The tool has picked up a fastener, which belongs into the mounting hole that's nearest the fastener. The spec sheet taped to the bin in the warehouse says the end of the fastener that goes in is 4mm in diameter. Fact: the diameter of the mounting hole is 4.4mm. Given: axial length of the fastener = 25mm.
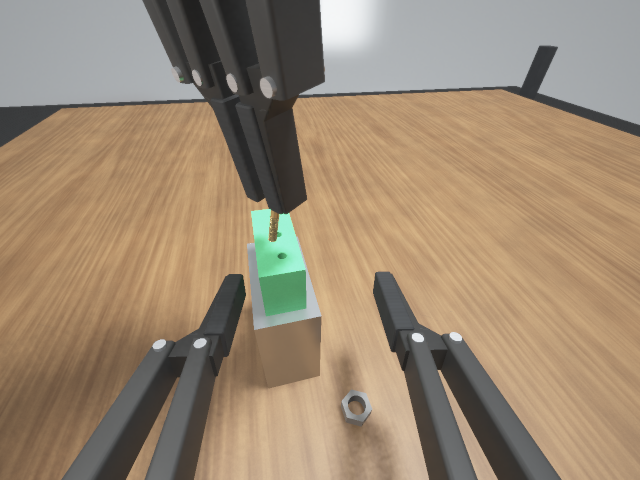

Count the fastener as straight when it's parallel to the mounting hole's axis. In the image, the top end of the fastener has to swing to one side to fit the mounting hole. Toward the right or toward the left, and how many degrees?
Toward the left, 10°

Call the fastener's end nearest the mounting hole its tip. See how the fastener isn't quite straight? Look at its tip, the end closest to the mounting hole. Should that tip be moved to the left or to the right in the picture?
Right

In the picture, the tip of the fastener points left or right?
left

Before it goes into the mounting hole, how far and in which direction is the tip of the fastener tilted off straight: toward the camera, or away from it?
7° toward the camera

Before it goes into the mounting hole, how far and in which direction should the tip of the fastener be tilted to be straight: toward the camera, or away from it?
7° away from the camera

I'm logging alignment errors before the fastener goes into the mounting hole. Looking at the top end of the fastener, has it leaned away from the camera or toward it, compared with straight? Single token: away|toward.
away

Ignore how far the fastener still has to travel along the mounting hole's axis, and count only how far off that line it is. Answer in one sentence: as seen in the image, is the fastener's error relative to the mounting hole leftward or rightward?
Its error is leftward.
